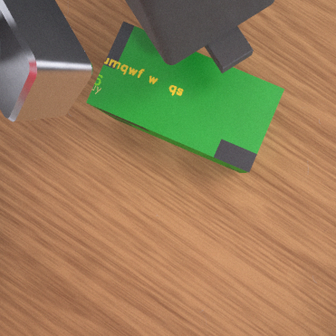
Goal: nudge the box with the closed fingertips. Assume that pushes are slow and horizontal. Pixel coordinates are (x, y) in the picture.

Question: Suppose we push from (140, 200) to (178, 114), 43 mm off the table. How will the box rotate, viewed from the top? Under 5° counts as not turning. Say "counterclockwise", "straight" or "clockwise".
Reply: straight
